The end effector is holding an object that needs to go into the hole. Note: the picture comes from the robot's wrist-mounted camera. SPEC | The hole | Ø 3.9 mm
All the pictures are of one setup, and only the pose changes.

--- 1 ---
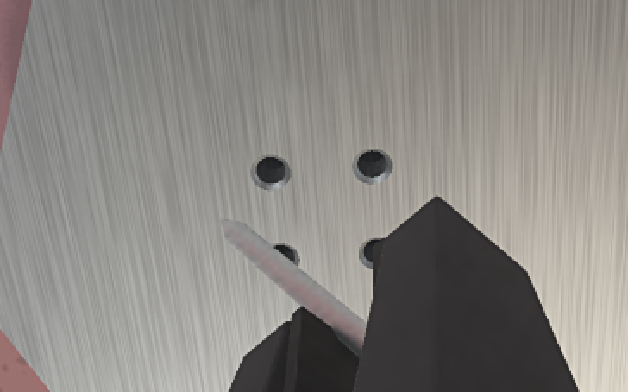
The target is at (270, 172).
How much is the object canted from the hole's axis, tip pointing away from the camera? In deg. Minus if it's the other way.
11.6
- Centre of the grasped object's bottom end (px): (221, 220)

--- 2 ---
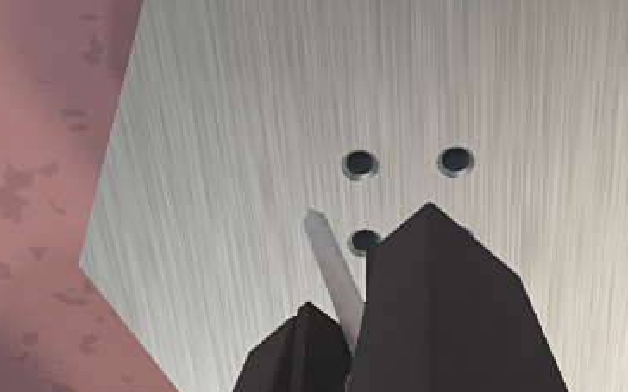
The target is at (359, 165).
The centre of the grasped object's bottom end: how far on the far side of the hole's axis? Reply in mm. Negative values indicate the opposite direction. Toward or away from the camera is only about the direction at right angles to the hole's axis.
-4.1
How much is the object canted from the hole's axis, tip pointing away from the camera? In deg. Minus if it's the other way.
14.6
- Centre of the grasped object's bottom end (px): (309, 210)
